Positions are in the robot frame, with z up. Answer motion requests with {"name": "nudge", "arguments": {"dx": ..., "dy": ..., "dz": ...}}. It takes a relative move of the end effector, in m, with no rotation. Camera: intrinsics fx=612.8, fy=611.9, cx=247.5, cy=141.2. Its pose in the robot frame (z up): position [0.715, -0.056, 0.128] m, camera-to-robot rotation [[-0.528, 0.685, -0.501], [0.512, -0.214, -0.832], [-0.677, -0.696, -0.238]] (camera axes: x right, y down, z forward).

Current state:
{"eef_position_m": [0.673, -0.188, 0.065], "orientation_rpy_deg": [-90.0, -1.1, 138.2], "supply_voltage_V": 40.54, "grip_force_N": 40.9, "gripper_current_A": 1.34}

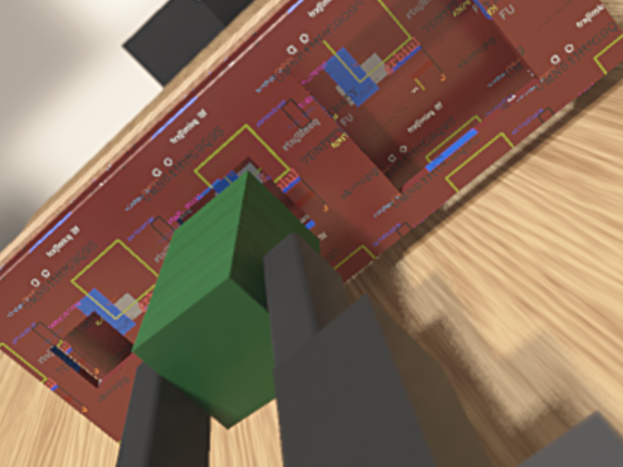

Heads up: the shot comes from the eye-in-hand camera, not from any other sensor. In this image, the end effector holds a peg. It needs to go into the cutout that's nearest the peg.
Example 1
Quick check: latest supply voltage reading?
40.54 V
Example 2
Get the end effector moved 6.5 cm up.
{"name": "nudge", "arguments": {"dx": 0.000, "dy": 0.000, "dz": 0.065}}
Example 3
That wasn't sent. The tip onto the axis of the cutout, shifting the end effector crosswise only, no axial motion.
{"name": "nudge", "arguments": {"dx": 0.000, "dy": 0.000, "dz": 0.000}}
